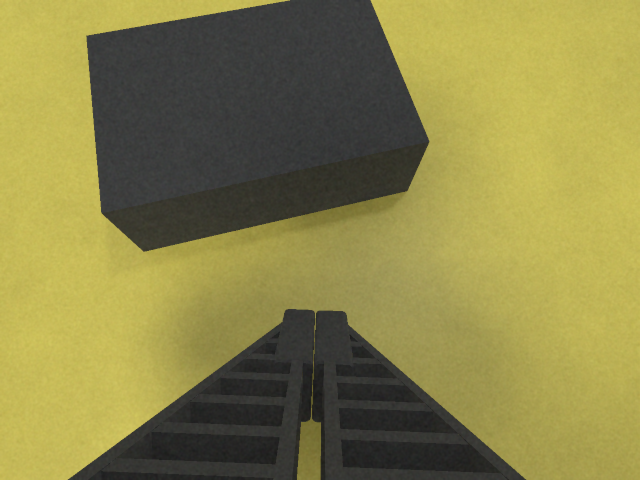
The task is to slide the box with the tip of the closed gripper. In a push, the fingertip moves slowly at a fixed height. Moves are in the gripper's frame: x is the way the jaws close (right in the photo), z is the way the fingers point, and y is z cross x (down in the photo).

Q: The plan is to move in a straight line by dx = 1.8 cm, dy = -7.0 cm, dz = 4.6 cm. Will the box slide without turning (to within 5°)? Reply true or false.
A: false

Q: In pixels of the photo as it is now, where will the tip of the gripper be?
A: (372, 104)

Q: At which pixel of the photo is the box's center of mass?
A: (256, 117)

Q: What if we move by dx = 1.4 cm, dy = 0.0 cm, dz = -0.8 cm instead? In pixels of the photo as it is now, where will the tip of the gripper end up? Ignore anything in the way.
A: (364, 348)
